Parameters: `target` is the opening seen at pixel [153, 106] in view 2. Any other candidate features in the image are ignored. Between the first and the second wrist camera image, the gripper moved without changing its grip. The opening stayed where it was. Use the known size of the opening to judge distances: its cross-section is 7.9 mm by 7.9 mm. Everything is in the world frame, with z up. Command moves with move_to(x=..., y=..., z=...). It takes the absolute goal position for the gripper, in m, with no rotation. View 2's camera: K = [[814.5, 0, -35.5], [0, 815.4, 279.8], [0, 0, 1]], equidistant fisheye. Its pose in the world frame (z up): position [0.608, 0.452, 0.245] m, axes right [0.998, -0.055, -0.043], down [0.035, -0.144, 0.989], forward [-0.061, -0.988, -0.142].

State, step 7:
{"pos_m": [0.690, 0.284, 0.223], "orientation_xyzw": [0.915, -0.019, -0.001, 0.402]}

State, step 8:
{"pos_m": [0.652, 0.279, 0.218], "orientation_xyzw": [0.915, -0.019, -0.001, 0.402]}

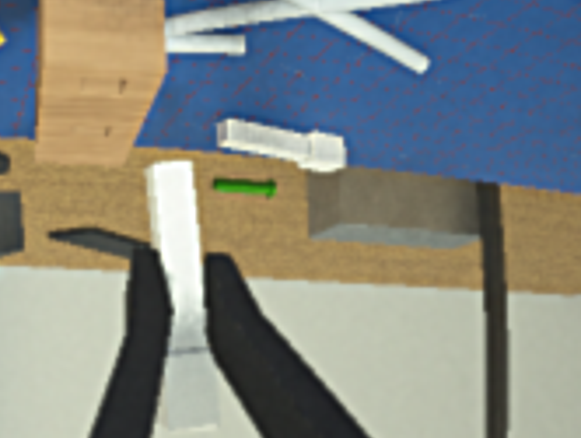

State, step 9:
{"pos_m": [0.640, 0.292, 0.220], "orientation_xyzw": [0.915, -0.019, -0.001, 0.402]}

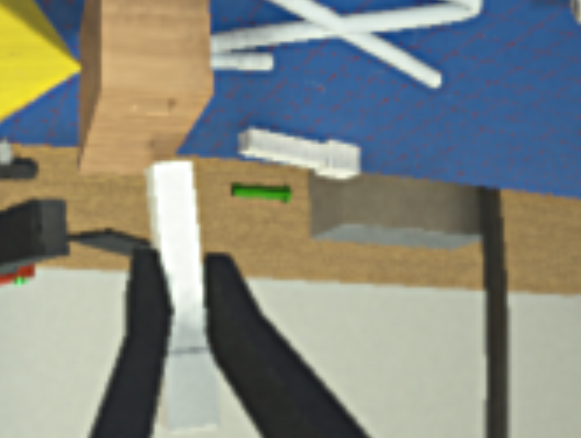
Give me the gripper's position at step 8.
[0.652, 0.279, 0.218]
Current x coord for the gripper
0.640
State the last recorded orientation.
[0.915, -0.019, -0.001, 0.402]
